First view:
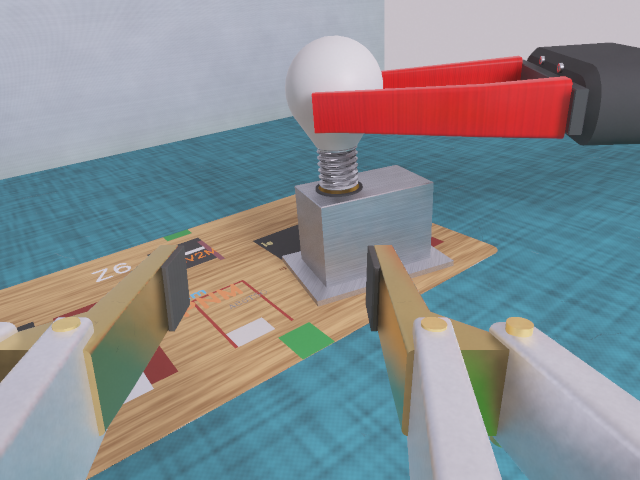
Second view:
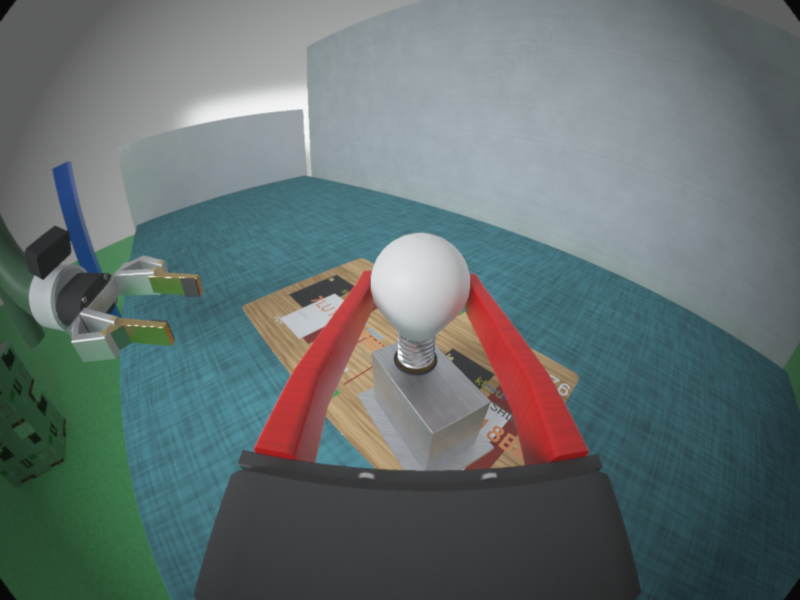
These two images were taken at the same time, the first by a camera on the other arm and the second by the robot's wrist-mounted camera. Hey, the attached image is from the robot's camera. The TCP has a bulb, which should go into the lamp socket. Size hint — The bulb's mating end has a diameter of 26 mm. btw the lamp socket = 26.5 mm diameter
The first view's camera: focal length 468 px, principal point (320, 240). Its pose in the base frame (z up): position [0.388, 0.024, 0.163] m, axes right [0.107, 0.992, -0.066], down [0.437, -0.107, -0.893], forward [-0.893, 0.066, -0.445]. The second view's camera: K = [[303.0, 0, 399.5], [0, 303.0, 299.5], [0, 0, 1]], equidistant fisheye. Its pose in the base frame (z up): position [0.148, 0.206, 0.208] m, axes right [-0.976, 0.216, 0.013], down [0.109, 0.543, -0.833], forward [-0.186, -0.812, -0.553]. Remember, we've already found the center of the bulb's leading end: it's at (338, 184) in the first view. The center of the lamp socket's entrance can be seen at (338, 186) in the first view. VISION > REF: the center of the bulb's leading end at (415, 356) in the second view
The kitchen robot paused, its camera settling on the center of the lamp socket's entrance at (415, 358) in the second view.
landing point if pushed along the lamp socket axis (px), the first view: (338, 186)
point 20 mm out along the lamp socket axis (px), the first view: (337, 156)

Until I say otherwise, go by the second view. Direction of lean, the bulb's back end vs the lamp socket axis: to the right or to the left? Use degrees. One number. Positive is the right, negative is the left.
+0.2
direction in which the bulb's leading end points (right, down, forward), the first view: [0.07, 0.89, 0.44]
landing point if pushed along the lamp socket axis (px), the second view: (415, 358)
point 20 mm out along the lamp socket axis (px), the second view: (417, 336)
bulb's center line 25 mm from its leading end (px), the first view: (336, 146)
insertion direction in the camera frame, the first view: [0.07, 0.89, 0.44]

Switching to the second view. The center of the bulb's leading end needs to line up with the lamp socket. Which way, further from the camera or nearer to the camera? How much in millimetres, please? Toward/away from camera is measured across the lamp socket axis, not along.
0.0 mm
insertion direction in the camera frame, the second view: [-0.01, 0.83, 0.55]
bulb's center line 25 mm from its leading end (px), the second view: (417, 329)
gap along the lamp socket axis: 1.7 mm
